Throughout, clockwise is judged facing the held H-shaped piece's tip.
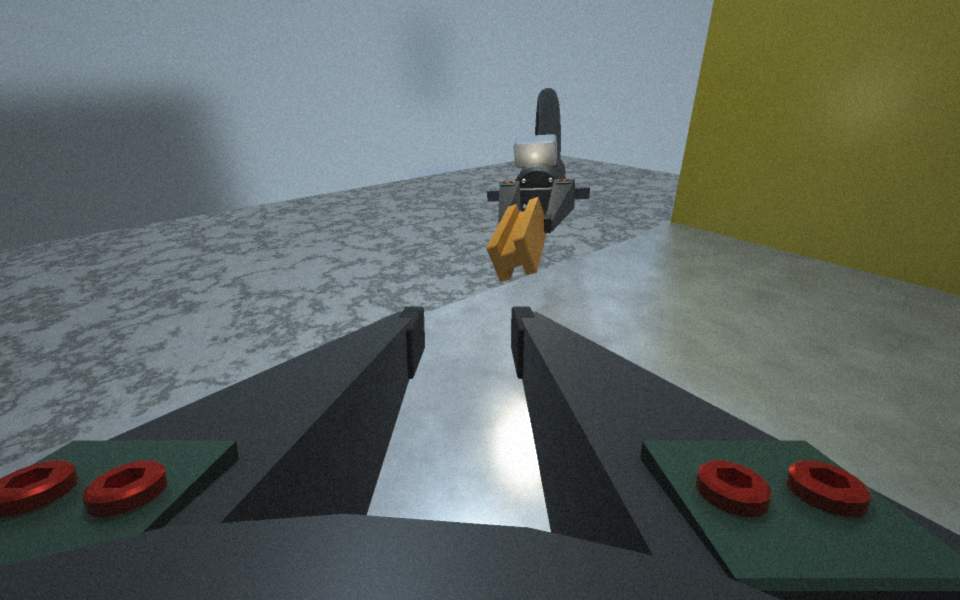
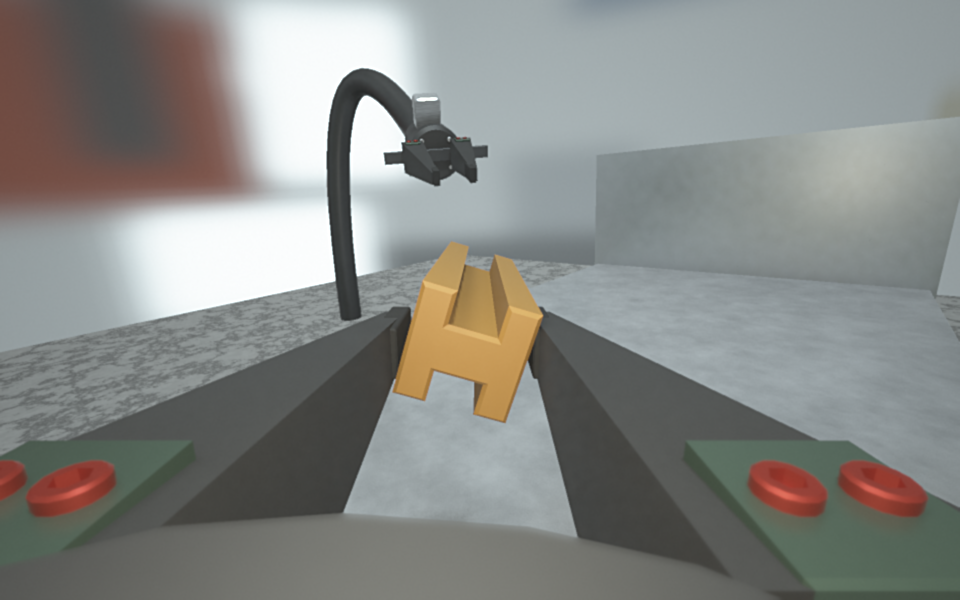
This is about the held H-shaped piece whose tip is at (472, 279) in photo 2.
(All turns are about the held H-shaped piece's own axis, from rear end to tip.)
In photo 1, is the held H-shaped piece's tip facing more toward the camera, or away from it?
toward
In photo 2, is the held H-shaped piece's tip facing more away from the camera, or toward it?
away
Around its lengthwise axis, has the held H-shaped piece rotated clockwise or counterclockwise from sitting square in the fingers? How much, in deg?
17° counterclockwise
